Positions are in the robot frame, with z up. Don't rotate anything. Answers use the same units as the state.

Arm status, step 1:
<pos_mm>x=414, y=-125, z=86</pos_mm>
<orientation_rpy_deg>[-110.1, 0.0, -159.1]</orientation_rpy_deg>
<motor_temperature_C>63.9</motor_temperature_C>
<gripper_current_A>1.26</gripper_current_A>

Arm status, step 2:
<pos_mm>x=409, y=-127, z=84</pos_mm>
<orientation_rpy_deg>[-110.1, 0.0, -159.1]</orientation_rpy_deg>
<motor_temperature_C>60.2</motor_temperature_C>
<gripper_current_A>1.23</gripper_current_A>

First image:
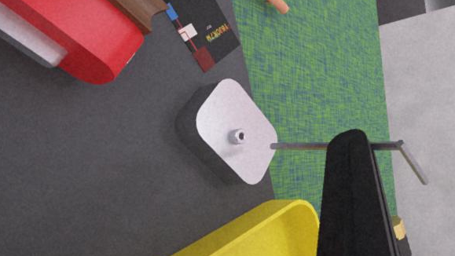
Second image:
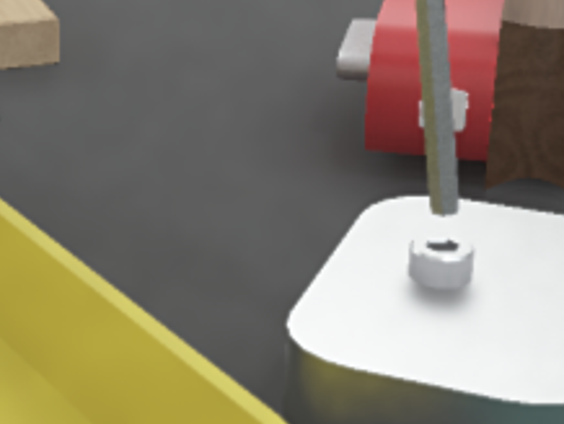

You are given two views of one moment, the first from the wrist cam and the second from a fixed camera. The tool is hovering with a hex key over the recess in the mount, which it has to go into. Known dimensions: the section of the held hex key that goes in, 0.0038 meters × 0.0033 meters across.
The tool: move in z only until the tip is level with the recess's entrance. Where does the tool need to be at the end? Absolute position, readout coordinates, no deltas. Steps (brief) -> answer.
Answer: Now at x=409, y=-127, z=84
Move by x=0, y=0, z=-11
x: 409 + 0 = 409
y: -127 + 0 = -127
z: 84 - 11 = 73
Final answer: x=409, y=-127, z=73
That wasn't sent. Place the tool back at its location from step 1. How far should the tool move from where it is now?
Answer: x=5, y=2, z=2
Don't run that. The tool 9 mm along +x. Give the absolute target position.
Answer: x=418, y=-127, z=84
